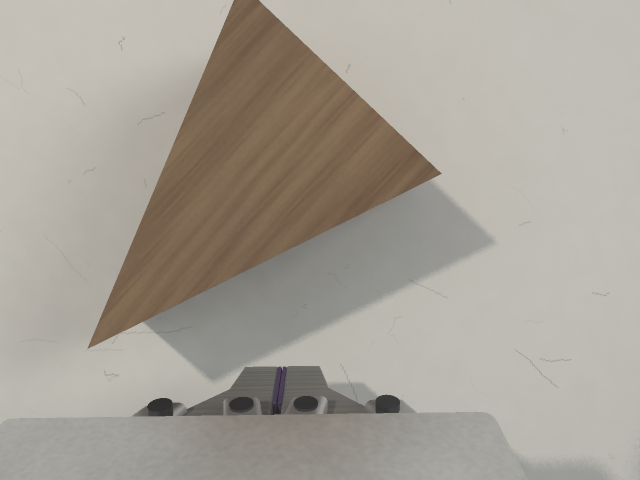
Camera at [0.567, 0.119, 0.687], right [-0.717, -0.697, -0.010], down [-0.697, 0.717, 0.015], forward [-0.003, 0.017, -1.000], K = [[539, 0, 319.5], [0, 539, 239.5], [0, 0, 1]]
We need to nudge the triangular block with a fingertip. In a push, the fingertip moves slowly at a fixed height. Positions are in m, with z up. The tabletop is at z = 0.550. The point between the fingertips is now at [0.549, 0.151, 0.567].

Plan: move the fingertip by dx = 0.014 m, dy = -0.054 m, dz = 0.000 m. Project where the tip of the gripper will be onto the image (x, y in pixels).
[407, 174]

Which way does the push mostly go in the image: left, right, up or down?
up

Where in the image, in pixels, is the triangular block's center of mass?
[265, 177]

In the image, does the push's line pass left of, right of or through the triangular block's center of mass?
Right of it

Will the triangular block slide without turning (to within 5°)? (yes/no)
no

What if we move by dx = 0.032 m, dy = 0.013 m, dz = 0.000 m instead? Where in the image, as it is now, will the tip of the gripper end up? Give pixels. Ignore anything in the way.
[138, 332]
